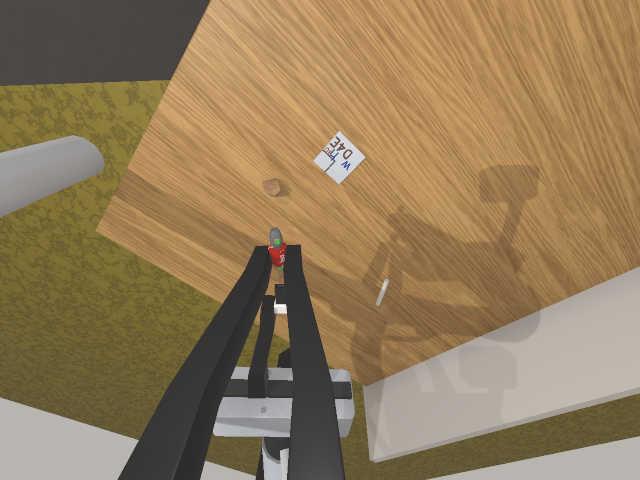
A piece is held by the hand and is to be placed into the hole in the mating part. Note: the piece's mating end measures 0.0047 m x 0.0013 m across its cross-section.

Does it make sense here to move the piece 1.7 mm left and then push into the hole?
Not yet. Tilt the piece's rear end 3° right and 3° away from the camera, pivoting on its tip. Turn it 20° clockwise, as seen from its rear end. Then make that move, and guide it straight in.
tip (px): [282, 278]
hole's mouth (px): [280, 286]
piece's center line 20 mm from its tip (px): [278, 255]
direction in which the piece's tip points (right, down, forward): [0.03, 0.80, 0.60]
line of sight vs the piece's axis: 46°
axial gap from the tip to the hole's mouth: 6.9 mm
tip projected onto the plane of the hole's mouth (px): [283, 286]
